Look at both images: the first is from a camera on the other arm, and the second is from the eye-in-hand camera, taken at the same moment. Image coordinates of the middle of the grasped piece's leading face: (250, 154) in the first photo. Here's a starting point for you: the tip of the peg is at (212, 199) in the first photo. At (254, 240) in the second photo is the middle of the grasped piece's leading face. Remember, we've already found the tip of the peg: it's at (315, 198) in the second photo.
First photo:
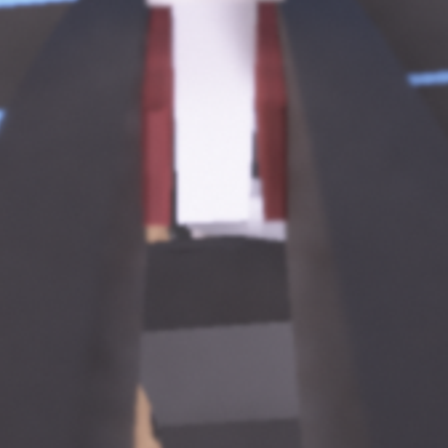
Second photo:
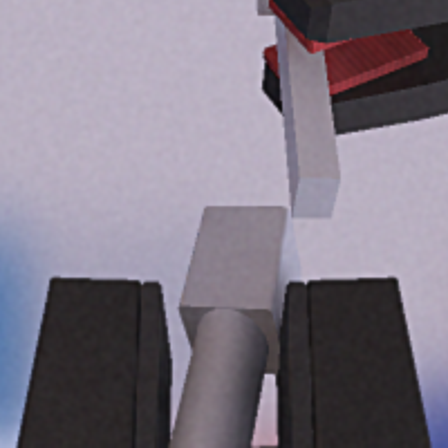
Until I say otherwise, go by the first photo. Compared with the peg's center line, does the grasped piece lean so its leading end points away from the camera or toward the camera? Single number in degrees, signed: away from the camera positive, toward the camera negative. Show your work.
Leading end at (250, 154)
20 mm back along its center line: (241, 216)
If it were straight, that would be at (246, 249)
The difference has a component of 31.7 px away from the camera
At about 8.35 px/mm, that's 31.7 / 8.35 = 3.8 mm
Its rear end leans asin(3.8 / 20) = 11° that way, so its leading end points toward the camera
So: -11
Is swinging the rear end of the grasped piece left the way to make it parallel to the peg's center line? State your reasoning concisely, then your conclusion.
Leading end at (250, 154)
20 mm back along its center line: (241, 216)
If it were straight, that would be at (246, 249)
The difference has a component of 5.7 px left
At about 8.59 px/mm, that's 5.7 / 8.59 = 0.7 mm
Its rear end leans asin(0.7 / 20) = 2° that way, so its leading end points right
So: No
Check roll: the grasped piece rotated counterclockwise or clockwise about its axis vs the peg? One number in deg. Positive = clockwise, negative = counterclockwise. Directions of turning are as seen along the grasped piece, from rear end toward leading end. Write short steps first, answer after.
Across its leading end, its midline runs from (197, 142) to (303, 165)
Matched to the peg, that would run from (195, 156) to (304, 152)
So it's rolled about 14° counterclockwise
So: -14
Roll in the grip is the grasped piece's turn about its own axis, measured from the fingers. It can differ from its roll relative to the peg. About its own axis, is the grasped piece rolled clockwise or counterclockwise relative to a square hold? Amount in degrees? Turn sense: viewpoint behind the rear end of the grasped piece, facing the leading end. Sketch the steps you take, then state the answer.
Across its leading end, its midline runs from (197, 142) to (303, 165)
Square in the fingers, that would run from (195, 151) to (304, 156)
So it's rolled about 9° counterclockwise
So: Counterclockwise, 9°
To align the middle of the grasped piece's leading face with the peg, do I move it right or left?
Left
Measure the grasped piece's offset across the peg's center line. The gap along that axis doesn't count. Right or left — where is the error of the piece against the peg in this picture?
Right
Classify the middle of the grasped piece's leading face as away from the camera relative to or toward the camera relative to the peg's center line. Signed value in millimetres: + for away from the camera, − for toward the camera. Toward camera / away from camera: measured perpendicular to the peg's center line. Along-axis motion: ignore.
6.5
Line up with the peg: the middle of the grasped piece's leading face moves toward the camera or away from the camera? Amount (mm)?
Toward, 6.5 mm
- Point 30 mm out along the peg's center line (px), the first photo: (211, 337)
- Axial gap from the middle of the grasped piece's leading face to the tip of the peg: 2.6 mm
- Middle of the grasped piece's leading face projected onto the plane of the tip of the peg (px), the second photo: (253, 221)
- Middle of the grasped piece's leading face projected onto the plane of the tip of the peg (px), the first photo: (250, 140)
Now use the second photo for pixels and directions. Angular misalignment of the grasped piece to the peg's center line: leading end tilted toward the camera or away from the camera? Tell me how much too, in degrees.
Away, 3°
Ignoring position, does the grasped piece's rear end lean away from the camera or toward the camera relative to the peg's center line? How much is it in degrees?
Toward, 3°
